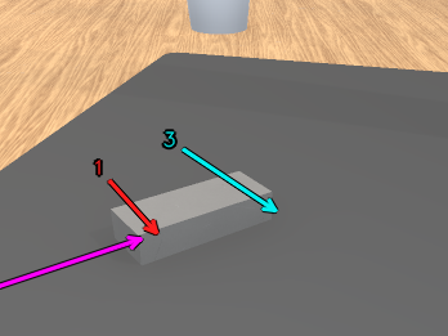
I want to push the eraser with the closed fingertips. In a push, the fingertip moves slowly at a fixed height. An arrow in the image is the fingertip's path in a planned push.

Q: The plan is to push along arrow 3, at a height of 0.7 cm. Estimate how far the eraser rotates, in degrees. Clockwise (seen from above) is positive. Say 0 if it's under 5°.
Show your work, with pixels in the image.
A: The push goes from (183, 149) to (275, 210).
In the image, it goes mostly right.
The center of mass is at (194, 214).
The push's line passes above the center of mass.
Pushing right, above the center of mass, turns it clockwise.
Answer: 46
